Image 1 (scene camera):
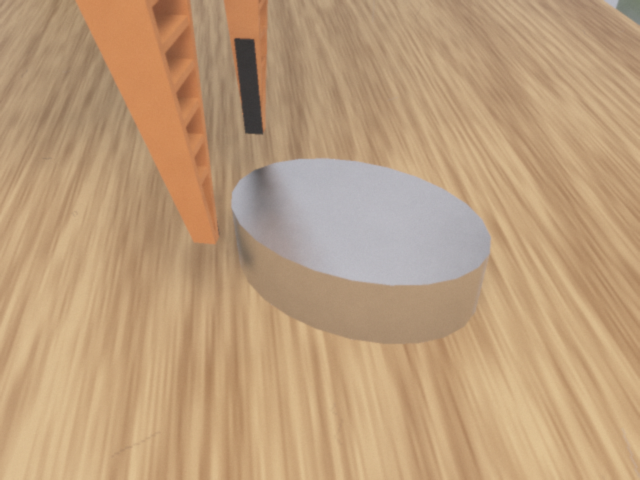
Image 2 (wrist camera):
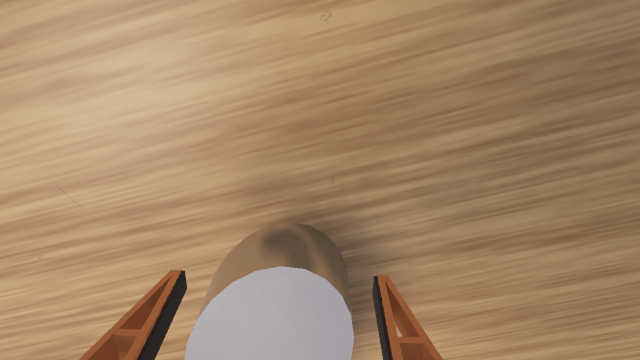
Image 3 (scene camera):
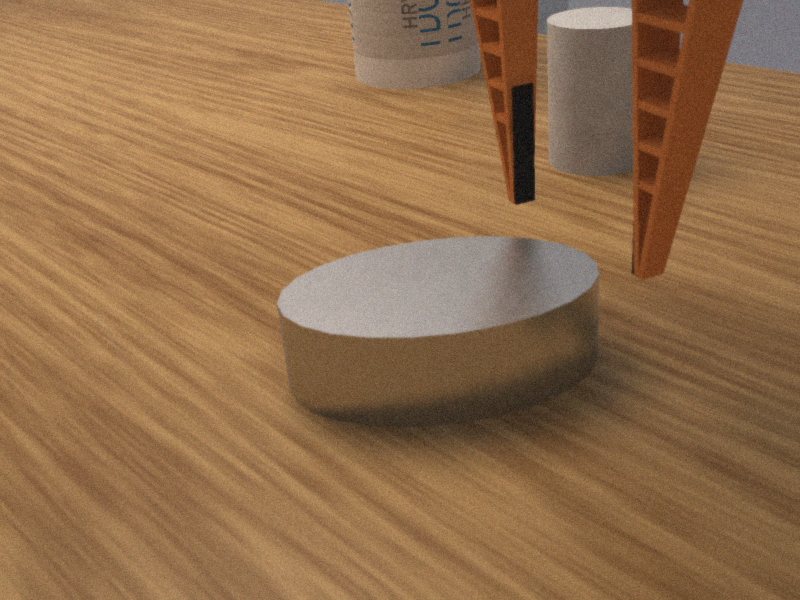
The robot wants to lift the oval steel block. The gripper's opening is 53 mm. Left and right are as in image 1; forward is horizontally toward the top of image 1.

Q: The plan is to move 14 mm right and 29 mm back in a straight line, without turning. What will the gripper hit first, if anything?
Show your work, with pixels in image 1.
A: Path of the gripper's tip: (233, 178) to (271, 240)
Height above the table: 31 mm to 31 mm
Nothing is in the way.
Answer: Nothing
